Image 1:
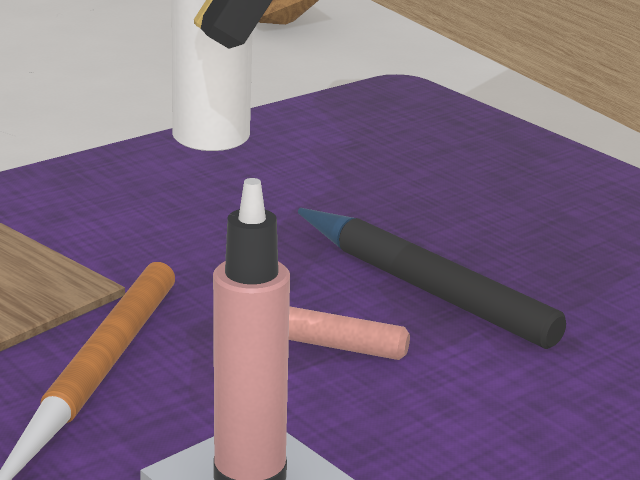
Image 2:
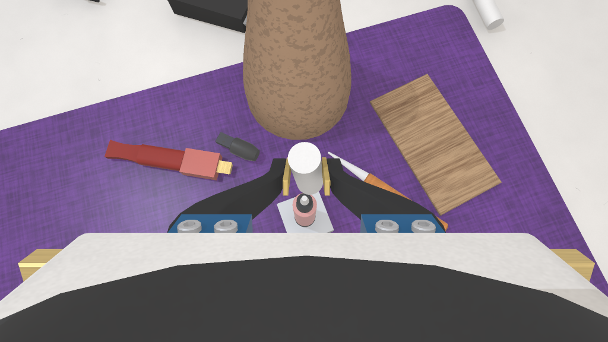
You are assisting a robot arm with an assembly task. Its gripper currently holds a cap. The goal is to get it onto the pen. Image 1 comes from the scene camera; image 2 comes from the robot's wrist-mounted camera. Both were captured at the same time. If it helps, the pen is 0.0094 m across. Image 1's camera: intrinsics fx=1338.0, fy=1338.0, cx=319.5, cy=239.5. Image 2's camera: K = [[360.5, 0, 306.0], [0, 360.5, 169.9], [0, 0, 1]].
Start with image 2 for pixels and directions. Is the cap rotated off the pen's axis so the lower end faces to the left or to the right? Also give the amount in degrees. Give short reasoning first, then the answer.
Lower end at x=309, y=181
30 mm back along its center line: x=305, y=163
If it were straight, that would be at x=310, y=163
The difference has a component of 4.9 px to the left
At about 2.46 px/mm, that's 4.9 / 2.46 = 2.0 mm
Its rear end leans asin(2.0 / 30) = 4° that way, so its lower end points to the right
Final answer: 4° right

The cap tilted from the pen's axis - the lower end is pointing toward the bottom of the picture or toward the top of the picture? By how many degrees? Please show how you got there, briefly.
Lower end at x=309, y=181
30 mm back along its center line: x=305, y=163
If it were straight, that would be at x=310, y=163
The difference has a component of 0.3 px toward the top of the picture
At about 2.35 px/mm, that's 0.3 / 2.35 = 0.1 mm
Its rear end leans asin(0.1 / 30) = 0° that way
Final answer: 0°

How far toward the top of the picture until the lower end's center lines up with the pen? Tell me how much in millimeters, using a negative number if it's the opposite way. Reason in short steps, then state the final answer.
Lower end at x=309, y=181, pen at x=304, y=198
Gap along the axis ≈ 8.3 mm
Pushed straight on, it lands at x=309, y=185
Its miss has a component of 12.4 px toward the top of the picture
Scale that way ≈ 1.93 px/mm
Offset = 12.4 / 1.93 = 6.4 mm
Final answer: -6.4
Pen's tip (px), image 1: x=252, y=181
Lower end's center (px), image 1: x=211, y=134
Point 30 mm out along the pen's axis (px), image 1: x=253, y=9
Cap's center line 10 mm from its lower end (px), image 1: x=211, y=79
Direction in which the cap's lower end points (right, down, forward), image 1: [-0.05, 0.86, 0.51]
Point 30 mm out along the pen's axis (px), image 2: x=304, y=184
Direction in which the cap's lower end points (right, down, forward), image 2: [0.07, 0.28, 0.96]
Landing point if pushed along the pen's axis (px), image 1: x=211, y=179
